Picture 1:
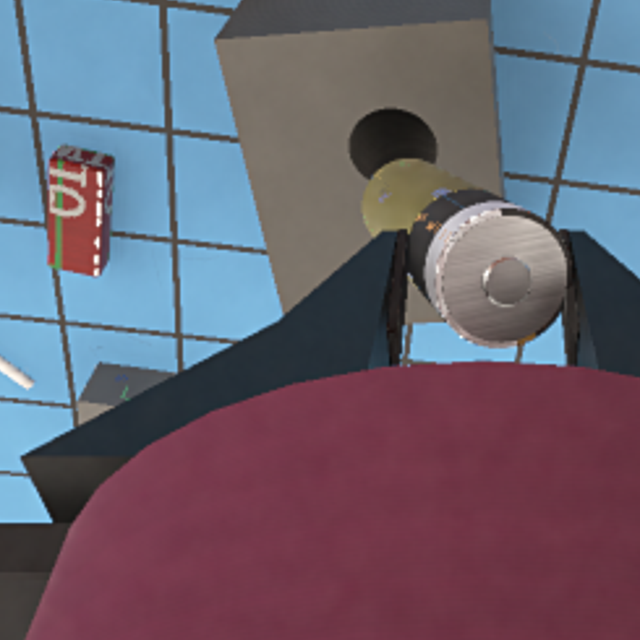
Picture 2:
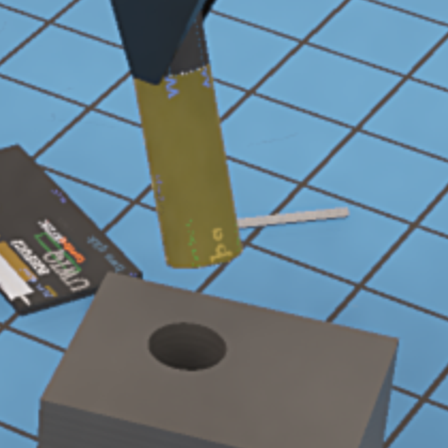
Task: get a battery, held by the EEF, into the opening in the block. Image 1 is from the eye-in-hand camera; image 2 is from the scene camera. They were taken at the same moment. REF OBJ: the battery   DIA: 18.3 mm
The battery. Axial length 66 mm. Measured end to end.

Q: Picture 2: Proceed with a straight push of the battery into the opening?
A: No. Swing the battery's back end 15.1° to the right and 21.5° nearer to the camera, pivoting on its tip. Move the battery 2.1 mm to the left and 4.5 mm nearer to the camera. Then slide it straight in.
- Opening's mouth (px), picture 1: [393, 149]
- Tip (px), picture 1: [409, 205]
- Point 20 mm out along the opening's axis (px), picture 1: [384, 195]
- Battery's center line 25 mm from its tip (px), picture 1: [437, 227]
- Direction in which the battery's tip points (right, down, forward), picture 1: [-0.26, -0.21, 0.94]
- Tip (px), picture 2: [204, 259]
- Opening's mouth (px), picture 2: [187, 346]
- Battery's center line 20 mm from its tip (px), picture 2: [190, 177]
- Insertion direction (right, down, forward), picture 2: [-0.03, 0.81, 0.59]
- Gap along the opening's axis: 22.9 mm
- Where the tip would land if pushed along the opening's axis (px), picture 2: [197, 336]
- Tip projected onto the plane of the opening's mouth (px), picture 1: [416, 152]
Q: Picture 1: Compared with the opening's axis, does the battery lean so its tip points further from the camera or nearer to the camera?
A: Further
